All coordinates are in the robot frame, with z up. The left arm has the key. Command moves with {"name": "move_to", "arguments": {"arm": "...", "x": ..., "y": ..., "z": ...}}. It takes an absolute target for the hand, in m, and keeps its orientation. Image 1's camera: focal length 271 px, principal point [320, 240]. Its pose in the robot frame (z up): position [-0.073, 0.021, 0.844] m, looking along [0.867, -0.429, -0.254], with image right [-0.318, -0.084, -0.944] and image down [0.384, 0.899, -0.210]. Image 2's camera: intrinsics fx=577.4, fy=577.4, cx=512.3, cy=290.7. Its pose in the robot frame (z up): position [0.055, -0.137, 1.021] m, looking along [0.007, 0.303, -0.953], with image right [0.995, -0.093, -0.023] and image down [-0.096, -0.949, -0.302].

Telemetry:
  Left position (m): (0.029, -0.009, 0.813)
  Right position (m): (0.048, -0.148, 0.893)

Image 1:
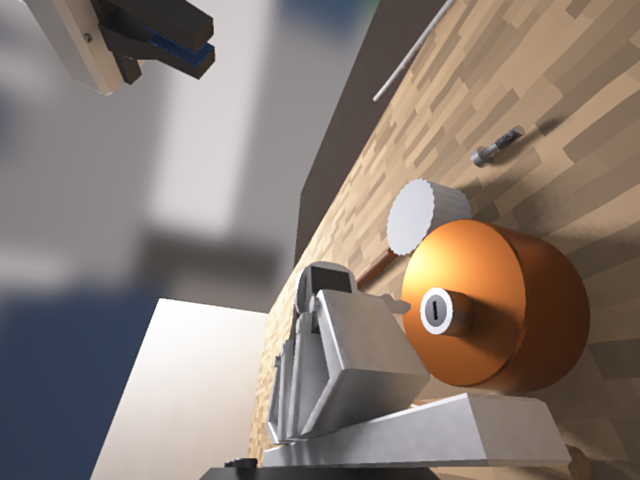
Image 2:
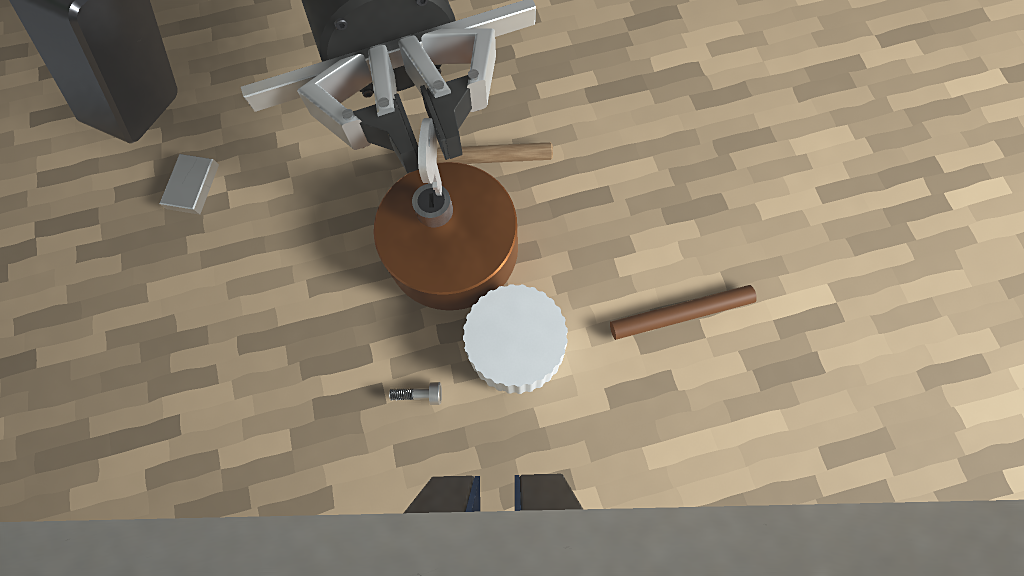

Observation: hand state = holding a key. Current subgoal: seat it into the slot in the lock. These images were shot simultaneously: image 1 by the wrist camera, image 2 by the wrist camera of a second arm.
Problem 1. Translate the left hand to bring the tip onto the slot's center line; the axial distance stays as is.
{"name": "move_to", "arguments": {"arm": "left", "x": 0.024, "y": -0.008, "z": 0.813}}
